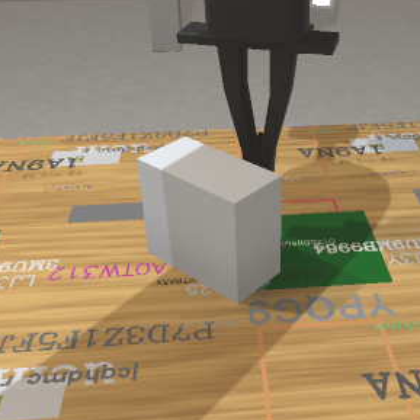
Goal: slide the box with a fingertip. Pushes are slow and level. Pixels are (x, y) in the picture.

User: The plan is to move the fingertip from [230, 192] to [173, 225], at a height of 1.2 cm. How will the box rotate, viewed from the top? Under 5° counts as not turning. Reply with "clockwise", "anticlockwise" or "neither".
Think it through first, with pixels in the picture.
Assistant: In the picture, it goes mostly left.
The center of mass is at [210, 216]. Projected to the push's height, it's at [212, 246].
The push's line passes above the center of mass.
Pushing left, above the center of mass, turns it counterclockwise.
Answer: anticlockwise
